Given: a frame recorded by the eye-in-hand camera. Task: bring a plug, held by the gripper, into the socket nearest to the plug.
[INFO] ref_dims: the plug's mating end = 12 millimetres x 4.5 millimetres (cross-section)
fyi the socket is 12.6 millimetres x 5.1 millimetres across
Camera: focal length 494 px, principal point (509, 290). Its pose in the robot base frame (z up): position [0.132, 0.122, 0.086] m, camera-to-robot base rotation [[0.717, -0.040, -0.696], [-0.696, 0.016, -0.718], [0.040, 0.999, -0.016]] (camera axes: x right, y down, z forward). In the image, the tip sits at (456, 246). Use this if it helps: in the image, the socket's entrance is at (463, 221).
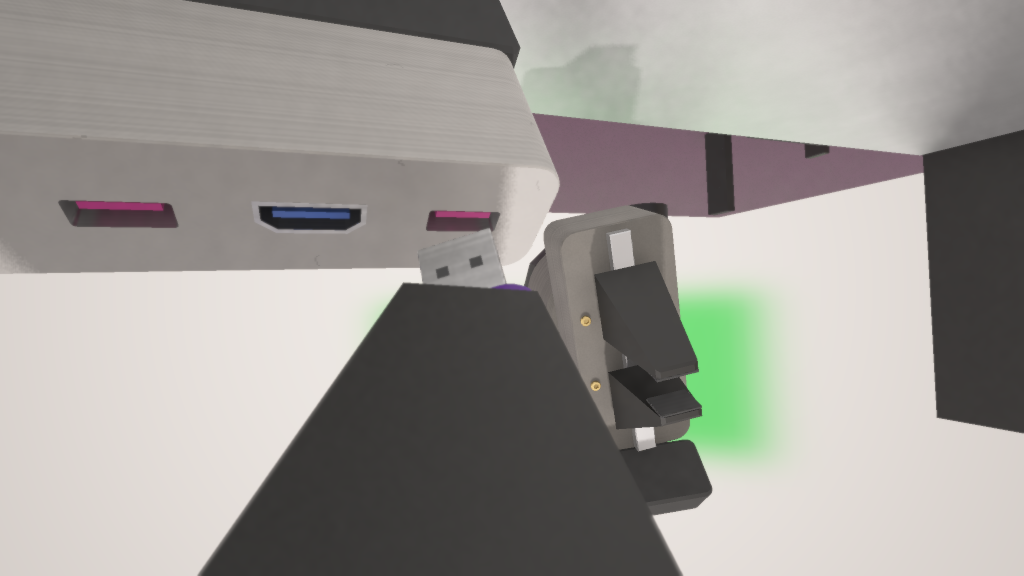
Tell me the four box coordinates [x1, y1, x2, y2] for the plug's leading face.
[416, 226, 495, 265]

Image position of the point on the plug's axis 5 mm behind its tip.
(462, 271)

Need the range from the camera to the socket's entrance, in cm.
8.7 cm

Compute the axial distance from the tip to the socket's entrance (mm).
8

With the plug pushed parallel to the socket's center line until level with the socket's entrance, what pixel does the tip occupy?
(448, 210)

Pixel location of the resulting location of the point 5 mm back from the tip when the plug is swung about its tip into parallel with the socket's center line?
(462, 271)

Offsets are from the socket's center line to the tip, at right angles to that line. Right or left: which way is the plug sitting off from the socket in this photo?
left

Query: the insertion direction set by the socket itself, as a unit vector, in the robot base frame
[-0.51, -0.23, -0.83]

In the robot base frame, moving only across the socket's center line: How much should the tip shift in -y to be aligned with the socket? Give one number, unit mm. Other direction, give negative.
4

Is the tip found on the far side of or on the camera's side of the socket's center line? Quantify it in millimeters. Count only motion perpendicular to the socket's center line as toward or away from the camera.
4 mm to the camera's side

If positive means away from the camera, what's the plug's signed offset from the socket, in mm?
-4 mm

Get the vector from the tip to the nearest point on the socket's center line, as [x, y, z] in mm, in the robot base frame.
[-0.7, -3.8, 1.5]

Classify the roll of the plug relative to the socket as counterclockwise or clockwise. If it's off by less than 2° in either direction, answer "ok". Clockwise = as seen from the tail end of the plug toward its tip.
counterclockwise

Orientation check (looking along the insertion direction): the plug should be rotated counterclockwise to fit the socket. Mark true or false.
False

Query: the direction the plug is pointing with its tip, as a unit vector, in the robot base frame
[-0.51, -0.23, -0.83]

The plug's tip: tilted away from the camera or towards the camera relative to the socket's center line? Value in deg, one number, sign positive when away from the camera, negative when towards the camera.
0

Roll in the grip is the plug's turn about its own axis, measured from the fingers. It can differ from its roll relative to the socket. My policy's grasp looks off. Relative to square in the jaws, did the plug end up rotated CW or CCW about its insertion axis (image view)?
CCW

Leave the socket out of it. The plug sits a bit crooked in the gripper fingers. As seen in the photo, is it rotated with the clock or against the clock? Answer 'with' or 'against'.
against

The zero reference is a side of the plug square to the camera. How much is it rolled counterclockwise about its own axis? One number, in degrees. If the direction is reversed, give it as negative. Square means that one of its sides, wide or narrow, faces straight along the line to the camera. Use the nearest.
8
